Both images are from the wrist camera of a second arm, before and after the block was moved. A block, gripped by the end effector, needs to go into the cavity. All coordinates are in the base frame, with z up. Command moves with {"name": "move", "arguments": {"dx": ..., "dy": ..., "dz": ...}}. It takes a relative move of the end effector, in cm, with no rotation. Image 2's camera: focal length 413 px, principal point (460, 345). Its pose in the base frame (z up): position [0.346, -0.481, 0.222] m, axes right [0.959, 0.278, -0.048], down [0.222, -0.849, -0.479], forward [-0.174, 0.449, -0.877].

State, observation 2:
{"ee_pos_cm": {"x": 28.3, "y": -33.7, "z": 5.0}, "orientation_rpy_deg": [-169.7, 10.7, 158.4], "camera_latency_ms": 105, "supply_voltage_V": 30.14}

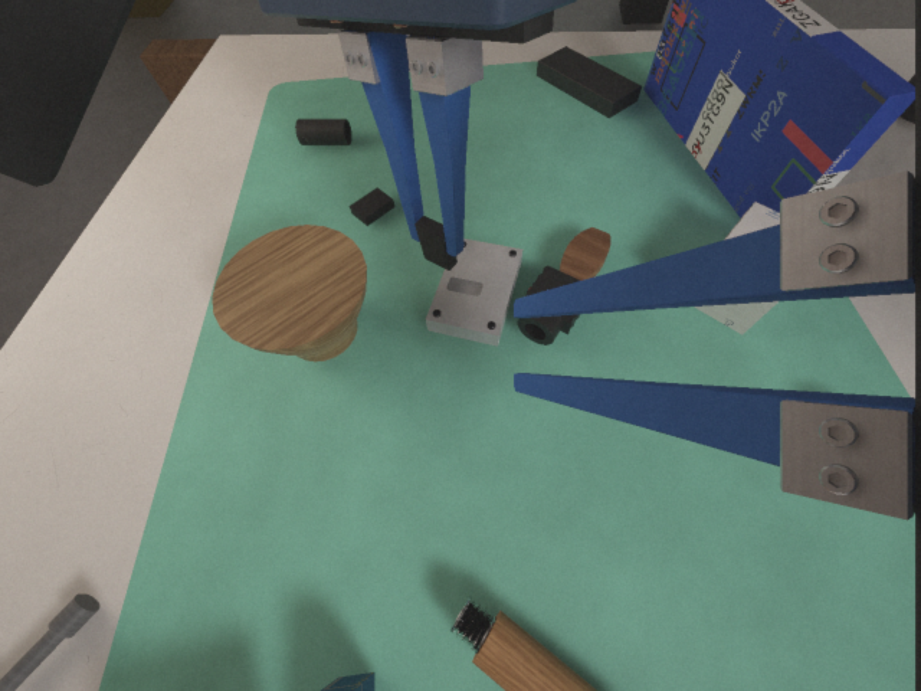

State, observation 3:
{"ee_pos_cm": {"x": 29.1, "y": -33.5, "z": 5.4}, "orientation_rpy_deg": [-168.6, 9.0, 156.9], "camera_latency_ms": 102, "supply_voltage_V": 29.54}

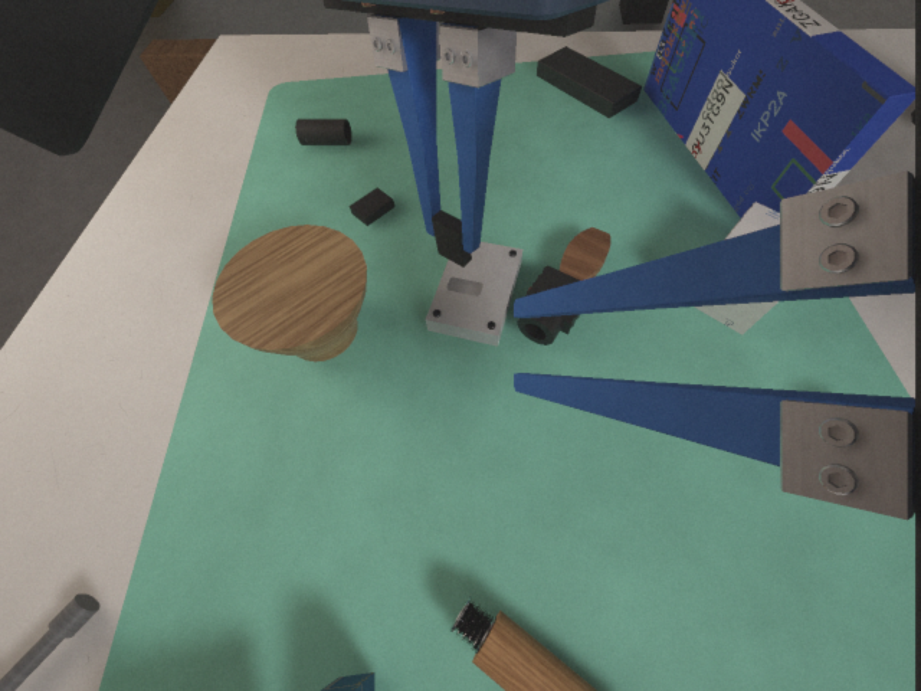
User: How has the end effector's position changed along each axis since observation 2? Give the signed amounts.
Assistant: {"x": 0.8, "y": 0.2, "z": 0.4}

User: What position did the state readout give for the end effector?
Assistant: {"x": 29.1, "y": -33.5, "z": 5.4}

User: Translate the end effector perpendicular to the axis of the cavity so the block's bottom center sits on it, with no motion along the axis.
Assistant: {"name": "move", "arguments": {"dx": 0.5, "dy": -0.2, "dz": 0.0}}

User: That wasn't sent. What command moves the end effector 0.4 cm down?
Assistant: {"name": "move", "arguments": {"dx": 0.0, "dy": 0.0, "dz": -0.4}}
